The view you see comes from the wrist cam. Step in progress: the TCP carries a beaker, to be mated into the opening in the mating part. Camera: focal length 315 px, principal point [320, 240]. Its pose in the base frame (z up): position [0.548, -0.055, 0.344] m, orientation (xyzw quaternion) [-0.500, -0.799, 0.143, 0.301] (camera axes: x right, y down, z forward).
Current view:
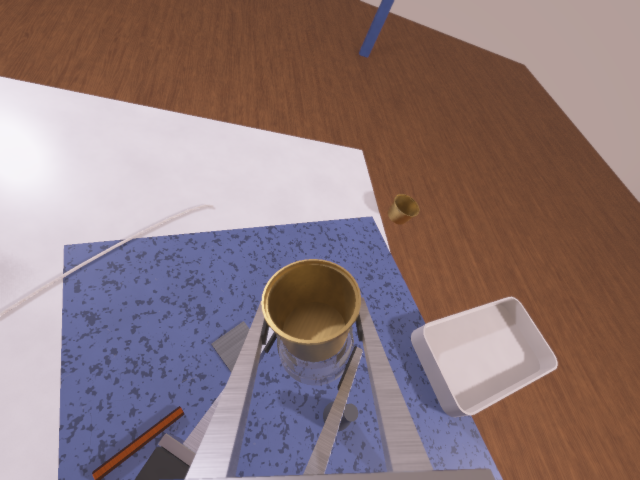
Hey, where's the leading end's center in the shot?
[314, 329]

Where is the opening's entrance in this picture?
[314, 330]

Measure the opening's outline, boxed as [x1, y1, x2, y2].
[281, 301, 347, 363]

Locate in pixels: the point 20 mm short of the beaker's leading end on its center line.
[312, 310]

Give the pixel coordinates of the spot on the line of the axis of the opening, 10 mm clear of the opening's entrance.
[313, 322]

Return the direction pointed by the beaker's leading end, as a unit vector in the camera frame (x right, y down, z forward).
[0.03, 0.70, 0.71]

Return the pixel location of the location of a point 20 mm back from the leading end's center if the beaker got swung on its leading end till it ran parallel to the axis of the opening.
[312, 312]

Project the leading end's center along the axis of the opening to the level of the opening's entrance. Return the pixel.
[315, 341]

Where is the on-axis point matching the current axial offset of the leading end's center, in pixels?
[313, 317]

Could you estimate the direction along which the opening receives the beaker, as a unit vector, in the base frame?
[0.00, 0.38, -0.92]

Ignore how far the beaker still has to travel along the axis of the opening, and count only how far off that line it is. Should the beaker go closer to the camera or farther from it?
Farther

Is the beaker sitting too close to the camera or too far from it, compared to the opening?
Too close

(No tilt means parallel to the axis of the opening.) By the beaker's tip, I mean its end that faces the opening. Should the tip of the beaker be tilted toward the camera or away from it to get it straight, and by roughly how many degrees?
Away from the camera, 3°

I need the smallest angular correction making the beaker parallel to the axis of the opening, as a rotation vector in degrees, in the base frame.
[-1, 2, 1]

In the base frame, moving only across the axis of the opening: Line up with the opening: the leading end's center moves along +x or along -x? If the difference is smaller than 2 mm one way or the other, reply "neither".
-x

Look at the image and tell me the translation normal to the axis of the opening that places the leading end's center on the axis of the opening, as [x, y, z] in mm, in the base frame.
[-6.8, -2.7, -1.1]
